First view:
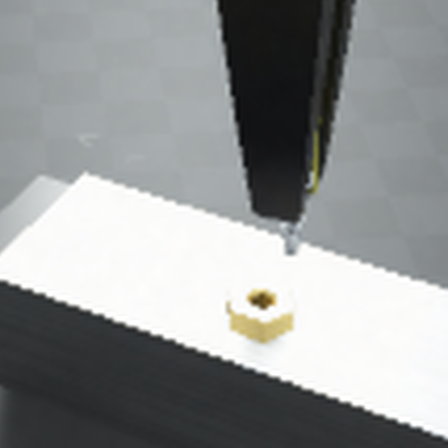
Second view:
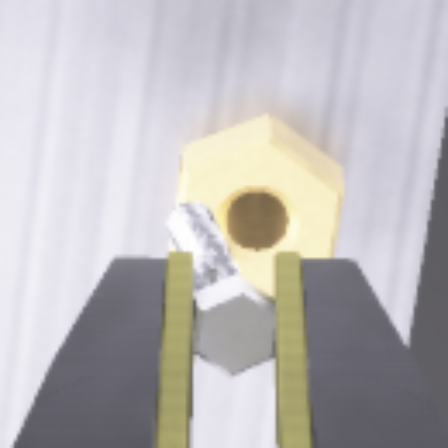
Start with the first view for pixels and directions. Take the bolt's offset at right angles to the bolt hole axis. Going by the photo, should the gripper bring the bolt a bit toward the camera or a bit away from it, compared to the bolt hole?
A bit toward the camera, 3 mm.

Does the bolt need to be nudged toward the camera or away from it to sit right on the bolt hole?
Toward it

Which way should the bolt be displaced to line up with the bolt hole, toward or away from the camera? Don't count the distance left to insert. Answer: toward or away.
toward

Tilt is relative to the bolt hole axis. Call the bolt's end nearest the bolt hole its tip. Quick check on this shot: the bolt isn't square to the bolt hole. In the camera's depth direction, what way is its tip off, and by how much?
Away from the camera, 9°

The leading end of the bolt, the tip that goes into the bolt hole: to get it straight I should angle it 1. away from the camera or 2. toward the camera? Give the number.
2

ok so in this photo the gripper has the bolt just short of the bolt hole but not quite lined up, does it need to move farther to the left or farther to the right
farther to the left
